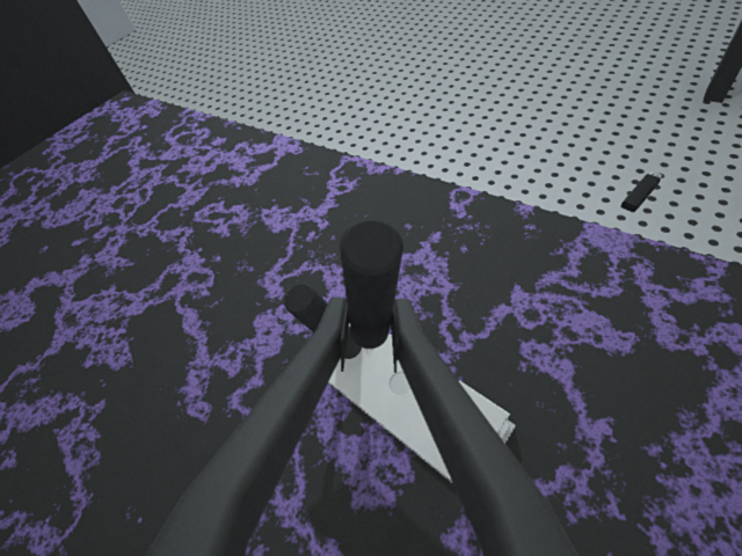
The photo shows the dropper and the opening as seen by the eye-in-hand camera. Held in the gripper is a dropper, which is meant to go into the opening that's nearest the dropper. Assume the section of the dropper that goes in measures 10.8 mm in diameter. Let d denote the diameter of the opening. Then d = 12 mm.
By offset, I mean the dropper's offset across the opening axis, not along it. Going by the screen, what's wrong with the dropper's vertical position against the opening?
It's high

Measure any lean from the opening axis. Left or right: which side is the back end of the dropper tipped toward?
Right

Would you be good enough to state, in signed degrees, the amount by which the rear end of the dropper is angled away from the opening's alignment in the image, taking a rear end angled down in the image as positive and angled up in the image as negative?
+3.9°

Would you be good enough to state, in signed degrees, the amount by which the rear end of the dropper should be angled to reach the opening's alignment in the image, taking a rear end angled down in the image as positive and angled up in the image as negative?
-3.9°

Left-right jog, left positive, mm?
-5.9 mm
